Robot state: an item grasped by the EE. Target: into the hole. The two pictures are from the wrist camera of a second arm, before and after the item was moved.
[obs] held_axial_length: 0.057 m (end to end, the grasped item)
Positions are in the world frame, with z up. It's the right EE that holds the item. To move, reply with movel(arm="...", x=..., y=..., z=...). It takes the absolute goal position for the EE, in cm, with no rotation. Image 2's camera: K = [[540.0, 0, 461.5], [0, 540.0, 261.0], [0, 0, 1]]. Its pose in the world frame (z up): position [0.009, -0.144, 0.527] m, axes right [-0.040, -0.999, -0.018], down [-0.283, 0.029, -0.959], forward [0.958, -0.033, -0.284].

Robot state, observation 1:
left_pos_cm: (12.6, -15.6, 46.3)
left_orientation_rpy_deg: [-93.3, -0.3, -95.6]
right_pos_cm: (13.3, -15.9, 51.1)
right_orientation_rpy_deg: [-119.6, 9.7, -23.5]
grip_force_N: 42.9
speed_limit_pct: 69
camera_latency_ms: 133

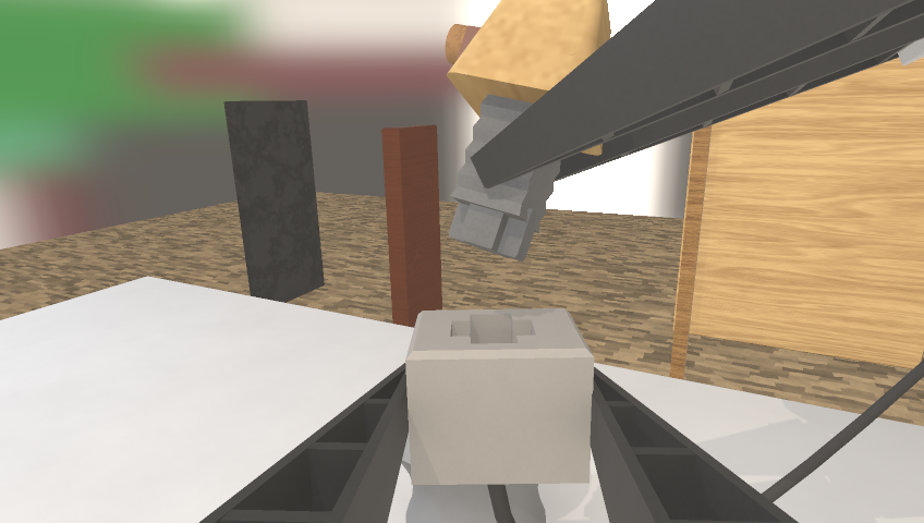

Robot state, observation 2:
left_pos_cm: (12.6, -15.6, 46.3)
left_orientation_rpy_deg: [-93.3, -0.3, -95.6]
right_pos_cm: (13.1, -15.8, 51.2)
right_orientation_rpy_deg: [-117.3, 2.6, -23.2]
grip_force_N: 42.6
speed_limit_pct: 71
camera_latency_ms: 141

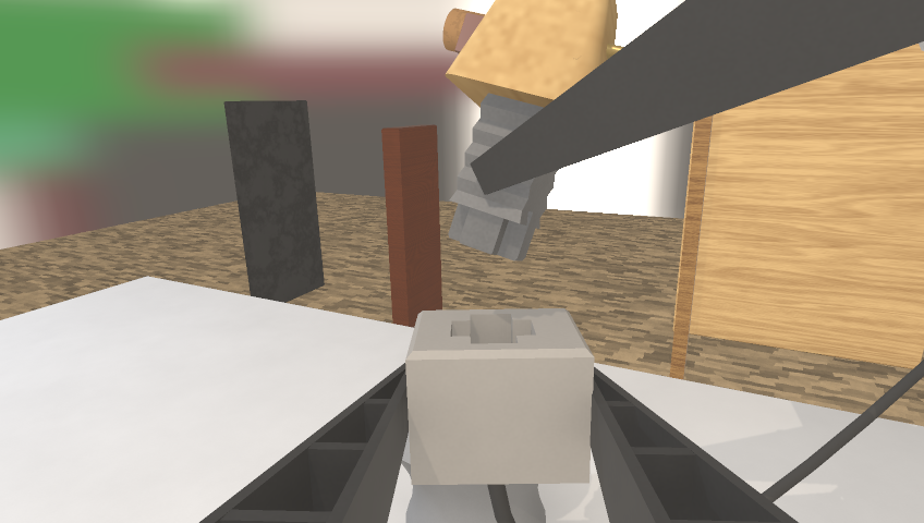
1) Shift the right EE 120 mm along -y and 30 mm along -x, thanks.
movel(arm="right", x=10.1, y=-27.8, z=51.2)
